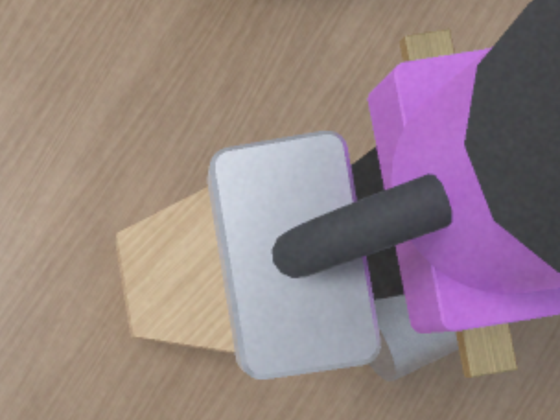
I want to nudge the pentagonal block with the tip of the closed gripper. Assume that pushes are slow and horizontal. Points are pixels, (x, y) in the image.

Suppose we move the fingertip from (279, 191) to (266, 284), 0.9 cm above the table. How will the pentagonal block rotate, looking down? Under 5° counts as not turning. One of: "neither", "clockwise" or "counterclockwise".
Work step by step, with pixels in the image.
In the image, it goes mostly down.
The center of mass is at (192, 276).
The push's line passes right of the center of mass.
Pushing down, right of the center of mass, turns it clockwise.
Answer: clockwise
